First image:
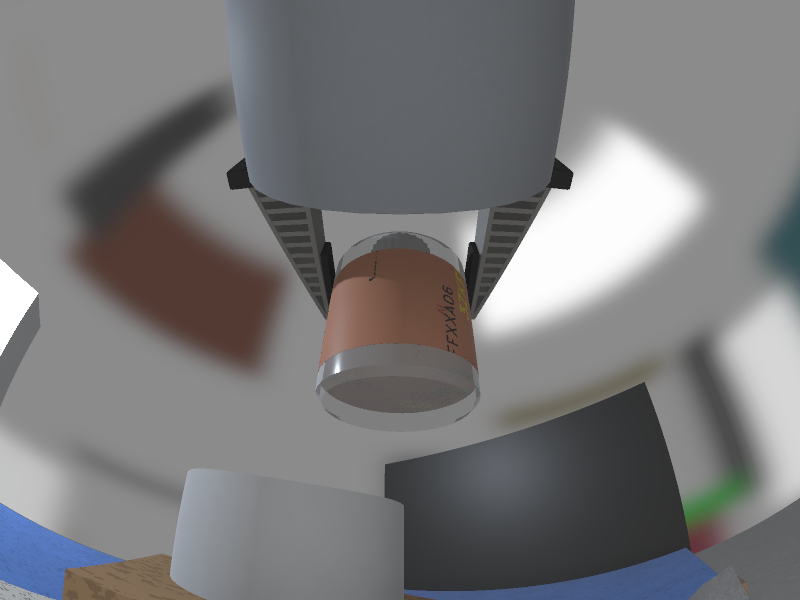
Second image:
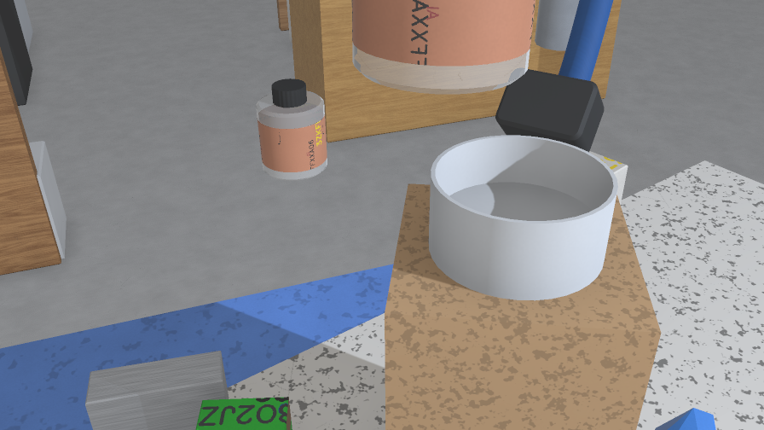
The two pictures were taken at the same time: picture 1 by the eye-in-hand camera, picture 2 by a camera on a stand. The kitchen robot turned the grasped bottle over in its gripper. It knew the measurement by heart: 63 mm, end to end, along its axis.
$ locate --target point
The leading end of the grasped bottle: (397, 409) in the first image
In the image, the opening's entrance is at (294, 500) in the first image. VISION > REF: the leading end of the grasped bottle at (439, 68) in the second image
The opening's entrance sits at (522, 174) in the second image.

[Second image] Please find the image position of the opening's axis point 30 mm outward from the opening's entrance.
(533, 73)
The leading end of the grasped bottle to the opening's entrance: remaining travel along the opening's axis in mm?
28.7 mm
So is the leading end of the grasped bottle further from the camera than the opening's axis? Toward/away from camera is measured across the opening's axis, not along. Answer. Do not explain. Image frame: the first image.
yes
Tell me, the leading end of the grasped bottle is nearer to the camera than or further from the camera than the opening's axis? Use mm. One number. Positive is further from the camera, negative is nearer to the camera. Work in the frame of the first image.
2.6
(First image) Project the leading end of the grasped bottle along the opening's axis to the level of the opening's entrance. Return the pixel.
(397, 509)
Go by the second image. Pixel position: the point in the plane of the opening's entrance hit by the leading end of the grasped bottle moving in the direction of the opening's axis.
(436, 162)
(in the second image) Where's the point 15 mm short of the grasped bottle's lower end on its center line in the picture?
(442, 12)
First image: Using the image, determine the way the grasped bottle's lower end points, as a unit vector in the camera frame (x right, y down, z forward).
[-0.02, 0.77, -0.64]
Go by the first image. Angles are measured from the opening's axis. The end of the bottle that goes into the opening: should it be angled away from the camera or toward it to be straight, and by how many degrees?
Toward the camera, 3°
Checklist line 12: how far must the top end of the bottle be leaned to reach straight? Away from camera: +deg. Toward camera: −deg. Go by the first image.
3°
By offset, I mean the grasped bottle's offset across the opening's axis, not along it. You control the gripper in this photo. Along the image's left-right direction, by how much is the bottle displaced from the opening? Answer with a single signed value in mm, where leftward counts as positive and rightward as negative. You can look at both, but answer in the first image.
-25.1 mm
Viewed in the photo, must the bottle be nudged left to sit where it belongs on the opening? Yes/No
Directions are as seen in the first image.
Yes
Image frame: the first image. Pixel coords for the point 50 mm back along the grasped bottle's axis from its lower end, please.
(400, 279)
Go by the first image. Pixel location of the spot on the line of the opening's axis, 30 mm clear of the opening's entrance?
(308, 393)
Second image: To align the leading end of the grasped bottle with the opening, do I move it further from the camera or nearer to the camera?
nearer
